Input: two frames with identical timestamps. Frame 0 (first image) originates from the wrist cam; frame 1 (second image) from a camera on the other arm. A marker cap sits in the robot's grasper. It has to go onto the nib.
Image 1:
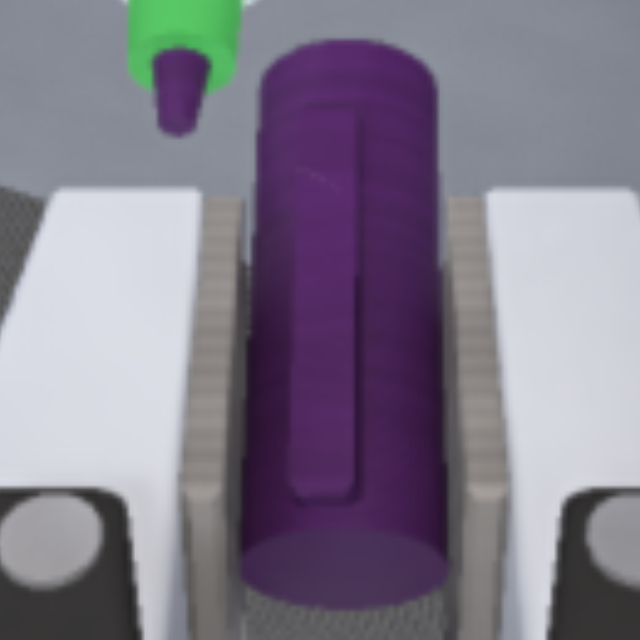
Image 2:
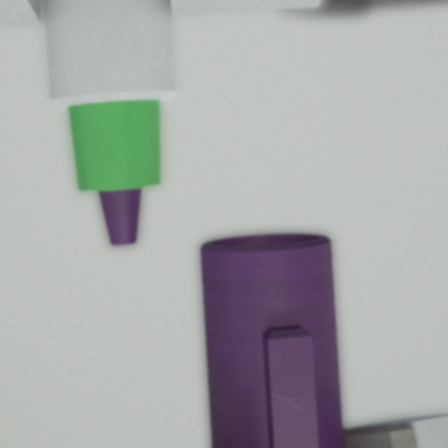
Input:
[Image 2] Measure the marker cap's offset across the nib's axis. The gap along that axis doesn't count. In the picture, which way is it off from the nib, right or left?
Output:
right

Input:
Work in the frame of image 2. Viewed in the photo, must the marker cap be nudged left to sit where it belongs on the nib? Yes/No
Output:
Yes

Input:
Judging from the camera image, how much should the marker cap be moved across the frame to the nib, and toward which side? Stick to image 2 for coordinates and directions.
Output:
12 mm toward the left

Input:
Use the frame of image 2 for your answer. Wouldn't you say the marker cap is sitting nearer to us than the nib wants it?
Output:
Yes
